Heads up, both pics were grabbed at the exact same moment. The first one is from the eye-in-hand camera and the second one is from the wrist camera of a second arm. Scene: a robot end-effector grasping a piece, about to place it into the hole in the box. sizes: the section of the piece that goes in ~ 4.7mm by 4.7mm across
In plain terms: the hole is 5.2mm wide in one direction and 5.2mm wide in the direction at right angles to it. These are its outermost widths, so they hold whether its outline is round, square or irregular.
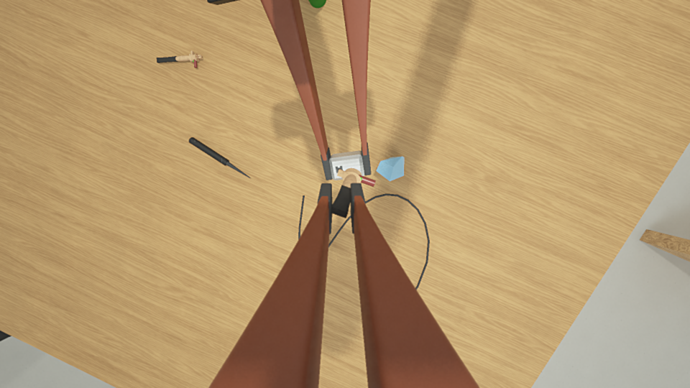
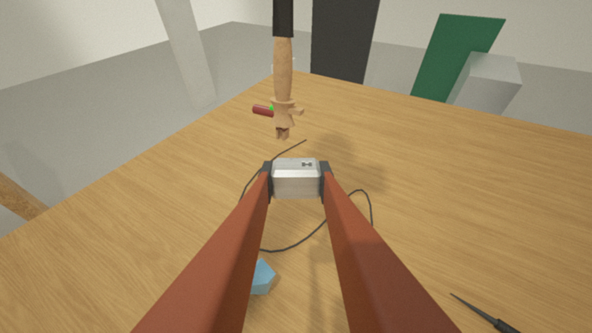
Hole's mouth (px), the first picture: x=339, y=169
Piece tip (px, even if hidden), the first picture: x=354, y=172
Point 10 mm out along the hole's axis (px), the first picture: x=337, y=173
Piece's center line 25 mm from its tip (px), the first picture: x=350, y=181
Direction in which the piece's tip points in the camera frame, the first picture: [0.12, -0.30, 0.95]
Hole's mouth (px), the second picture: x=307, y=163
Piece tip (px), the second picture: x=282, y=138
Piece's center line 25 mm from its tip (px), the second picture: x=282, y=84
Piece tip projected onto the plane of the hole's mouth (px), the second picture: x=283, y=164
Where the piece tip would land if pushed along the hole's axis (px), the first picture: x=354, y=166
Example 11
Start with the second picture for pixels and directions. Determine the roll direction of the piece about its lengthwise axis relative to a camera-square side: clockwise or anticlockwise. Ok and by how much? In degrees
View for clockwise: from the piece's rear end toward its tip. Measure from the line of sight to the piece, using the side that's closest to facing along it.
Can't tell exactly from this view: somewhere between 67 degrees clockwise and 19 degrees clockwise. A closer look or another angle would help.
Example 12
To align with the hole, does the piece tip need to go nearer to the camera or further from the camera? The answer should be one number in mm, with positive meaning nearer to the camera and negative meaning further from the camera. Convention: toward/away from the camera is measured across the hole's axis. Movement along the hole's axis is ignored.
-1
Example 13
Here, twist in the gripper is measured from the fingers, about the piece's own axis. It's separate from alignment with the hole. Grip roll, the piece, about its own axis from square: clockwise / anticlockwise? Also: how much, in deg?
Hard to tell from this view: probably between 40 degrees clockwise and 1 degree clockwise. A closer look or another angle would help.
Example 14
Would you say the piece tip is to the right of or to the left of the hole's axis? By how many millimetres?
12 mm left
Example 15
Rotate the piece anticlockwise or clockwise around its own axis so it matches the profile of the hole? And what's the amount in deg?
Hard to tell from this view: somewhere between 4 degrees clockwise and 36 degrees anticlockwise. A closer look or another angle would help.
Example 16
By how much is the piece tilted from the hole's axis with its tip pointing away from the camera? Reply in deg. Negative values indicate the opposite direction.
+5
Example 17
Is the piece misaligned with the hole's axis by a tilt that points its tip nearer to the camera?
No
